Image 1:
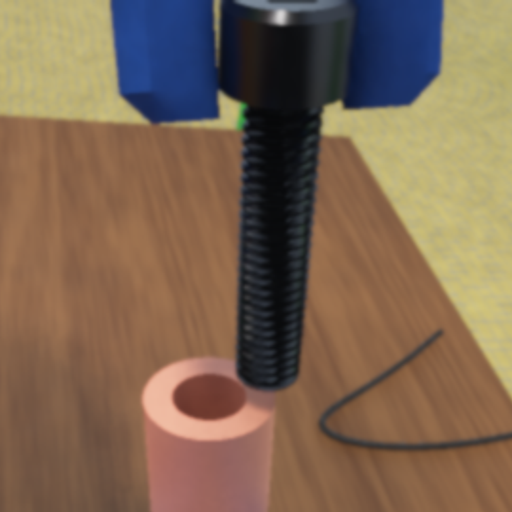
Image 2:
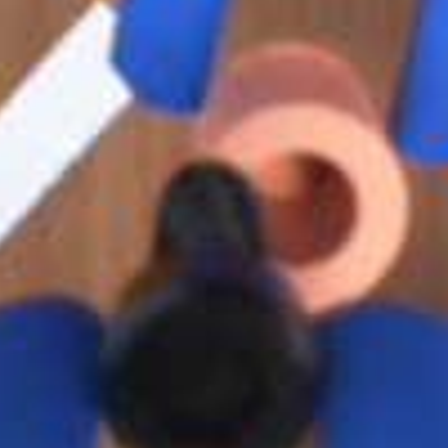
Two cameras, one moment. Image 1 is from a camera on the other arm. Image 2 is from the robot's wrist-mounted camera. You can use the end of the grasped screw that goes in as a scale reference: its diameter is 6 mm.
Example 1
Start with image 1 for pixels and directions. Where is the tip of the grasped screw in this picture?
(267, 373)
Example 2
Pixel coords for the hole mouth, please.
(209, 396)
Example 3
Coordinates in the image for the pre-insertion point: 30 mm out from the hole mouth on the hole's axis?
(209, 46)
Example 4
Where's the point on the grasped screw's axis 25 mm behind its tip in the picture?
(284, 84)
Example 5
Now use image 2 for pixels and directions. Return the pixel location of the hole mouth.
(299, 209)
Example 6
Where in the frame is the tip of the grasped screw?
(209, 207)
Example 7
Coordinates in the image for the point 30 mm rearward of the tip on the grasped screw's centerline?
(207, 385)
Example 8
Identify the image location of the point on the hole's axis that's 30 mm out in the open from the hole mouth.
(329, 382)
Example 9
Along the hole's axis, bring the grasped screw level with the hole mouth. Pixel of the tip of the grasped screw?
(209, 197)
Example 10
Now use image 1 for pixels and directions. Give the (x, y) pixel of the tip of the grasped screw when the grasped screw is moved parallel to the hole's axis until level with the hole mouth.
(265, 394)
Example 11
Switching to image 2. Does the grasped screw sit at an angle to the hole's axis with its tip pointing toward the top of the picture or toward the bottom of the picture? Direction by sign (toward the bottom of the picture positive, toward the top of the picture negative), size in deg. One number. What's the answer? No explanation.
0
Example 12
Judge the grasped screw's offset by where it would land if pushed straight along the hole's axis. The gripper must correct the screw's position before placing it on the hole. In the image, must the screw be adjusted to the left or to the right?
To the right
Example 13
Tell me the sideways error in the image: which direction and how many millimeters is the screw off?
Left, 5.2 mm
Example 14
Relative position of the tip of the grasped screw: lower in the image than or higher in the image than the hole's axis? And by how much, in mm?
higher, 0.7 mm
